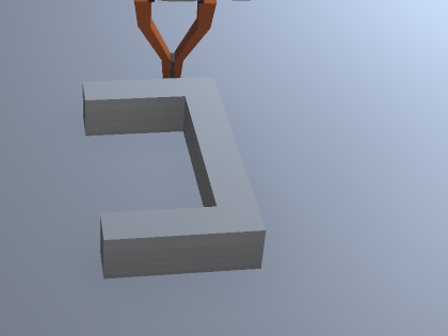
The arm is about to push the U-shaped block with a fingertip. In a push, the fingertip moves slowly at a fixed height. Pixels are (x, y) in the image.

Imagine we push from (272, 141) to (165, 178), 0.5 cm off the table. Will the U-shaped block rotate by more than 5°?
Yes.
